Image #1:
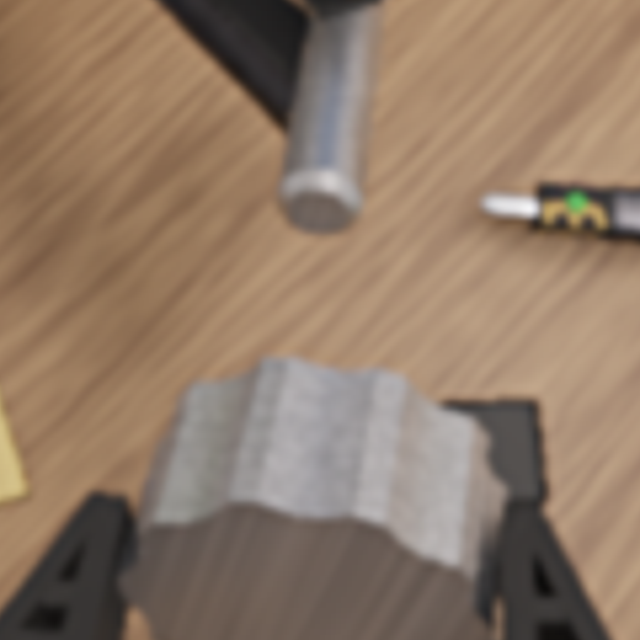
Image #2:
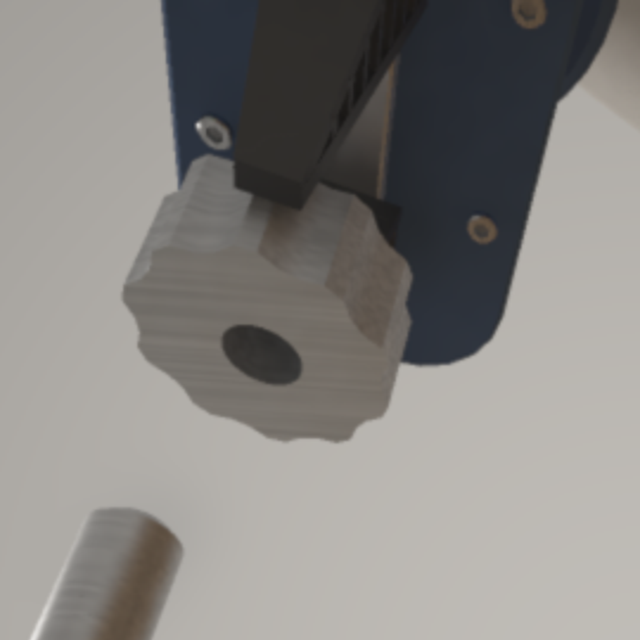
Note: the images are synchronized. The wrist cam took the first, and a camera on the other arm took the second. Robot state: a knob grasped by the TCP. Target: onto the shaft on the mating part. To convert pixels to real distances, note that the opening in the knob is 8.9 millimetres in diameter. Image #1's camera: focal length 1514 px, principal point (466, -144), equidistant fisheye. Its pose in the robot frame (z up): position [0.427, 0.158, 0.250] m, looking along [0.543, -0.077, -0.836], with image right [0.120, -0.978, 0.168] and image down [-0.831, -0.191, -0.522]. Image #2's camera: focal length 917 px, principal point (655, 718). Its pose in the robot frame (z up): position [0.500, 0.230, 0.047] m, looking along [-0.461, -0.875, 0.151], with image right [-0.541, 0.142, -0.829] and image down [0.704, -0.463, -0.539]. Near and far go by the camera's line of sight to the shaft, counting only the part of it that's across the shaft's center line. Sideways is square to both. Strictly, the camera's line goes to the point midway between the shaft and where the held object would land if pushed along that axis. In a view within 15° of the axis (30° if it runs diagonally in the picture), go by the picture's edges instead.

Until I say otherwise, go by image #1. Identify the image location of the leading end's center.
(329, 475)

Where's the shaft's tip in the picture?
(318, 212)

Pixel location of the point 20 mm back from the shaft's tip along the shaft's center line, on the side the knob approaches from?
(295, 362)

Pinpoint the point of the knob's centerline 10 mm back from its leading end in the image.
(311, 570)

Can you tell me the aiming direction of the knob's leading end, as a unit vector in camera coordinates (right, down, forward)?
[0.07, -0.46, 0.88]

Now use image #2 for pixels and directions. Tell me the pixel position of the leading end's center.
(262, 356)

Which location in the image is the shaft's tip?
(139, 528)

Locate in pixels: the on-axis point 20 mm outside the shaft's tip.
(200, 380)

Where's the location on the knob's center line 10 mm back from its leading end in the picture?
(284, 294)

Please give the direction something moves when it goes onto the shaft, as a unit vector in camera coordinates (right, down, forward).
[-0.06, 0.88, -0.47]

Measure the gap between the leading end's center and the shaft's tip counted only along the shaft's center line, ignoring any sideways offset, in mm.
29.4

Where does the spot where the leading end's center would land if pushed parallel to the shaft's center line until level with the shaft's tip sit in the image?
(186, 559)

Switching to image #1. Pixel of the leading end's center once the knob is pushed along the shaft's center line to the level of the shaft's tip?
(356, 242)

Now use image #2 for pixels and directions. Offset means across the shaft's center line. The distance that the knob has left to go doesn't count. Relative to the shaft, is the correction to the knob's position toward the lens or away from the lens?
Toward the lens

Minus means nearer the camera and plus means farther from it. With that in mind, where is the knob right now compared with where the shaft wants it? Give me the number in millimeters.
+2.3 mm

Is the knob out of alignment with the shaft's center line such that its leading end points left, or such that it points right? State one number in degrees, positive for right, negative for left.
1

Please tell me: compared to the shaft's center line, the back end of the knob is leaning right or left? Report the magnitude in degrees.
1° left

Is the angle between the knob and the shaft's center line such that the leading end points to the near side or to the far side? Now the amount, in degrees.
3° to the far side

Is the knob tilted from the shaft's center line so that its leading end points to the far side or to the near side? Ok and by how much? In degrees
3° to the far side
